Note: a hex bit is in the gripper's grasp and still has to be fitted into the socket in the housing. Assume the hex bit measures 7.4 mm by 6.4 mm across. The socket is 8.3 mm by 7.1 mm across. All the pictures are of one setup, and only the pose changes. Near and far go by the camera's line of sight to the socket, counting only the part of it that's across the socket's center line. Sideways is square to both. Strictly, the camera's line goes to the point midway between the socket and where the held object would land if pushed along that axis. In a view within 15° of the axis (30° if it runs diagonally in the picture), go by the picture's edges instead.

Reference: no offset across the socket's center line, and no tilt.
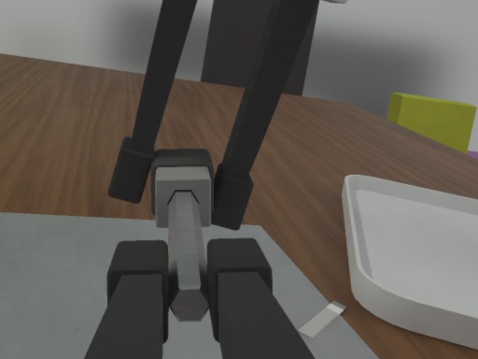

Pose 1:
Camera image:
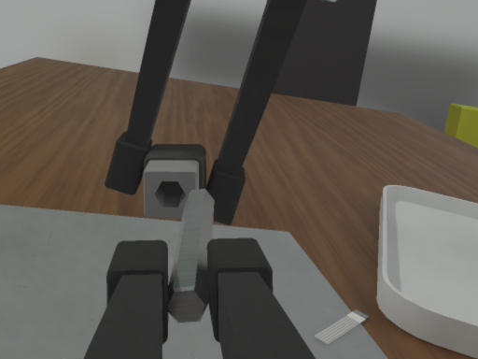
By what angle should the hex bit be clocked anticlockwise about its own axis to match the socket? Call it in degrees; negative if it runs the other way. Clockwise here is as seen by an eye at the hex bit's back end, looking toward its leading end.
-7

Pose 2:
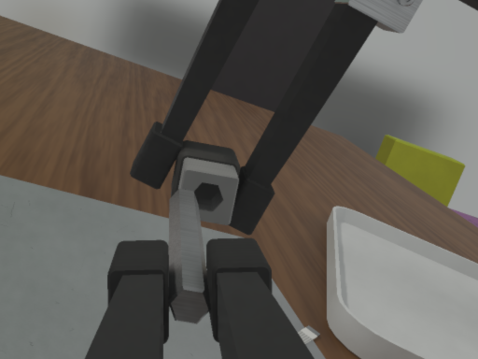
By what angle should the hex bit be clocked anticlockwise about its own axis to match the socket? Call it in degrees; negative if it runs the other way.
+1

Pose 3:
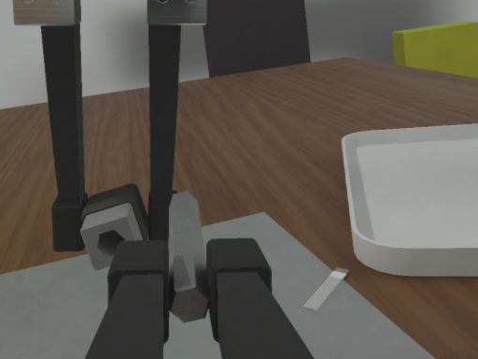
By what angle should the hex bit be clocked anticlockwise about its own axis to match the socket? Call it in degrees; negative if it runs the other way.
+3

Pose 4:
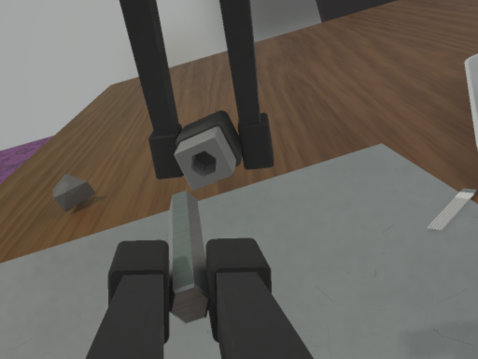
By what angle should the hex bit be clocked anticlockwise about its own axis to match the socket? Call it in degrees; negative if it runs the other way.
+8

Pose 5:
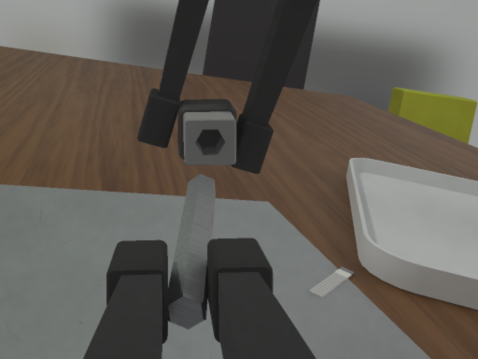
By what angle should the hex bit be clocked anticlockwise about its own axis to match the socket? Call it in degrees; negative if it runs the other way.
+23

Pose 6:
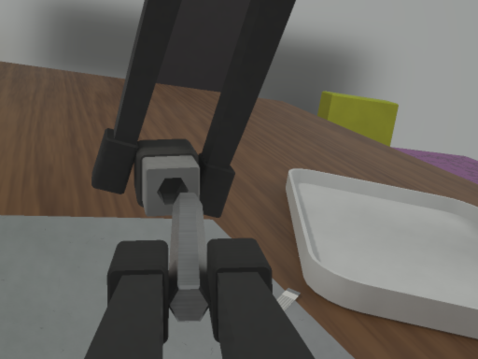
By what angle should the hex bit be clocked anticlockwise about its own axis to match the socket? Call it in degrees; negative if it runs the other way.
-1

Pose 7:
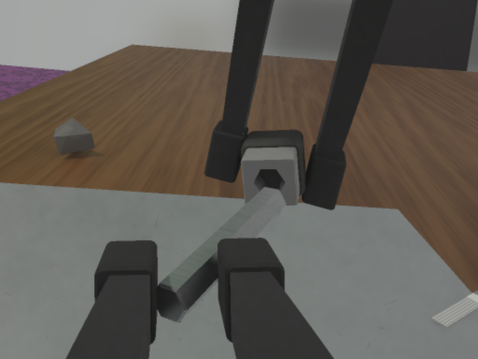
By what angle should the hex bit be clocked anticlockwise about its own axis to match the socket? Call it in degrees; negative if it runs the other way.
+5
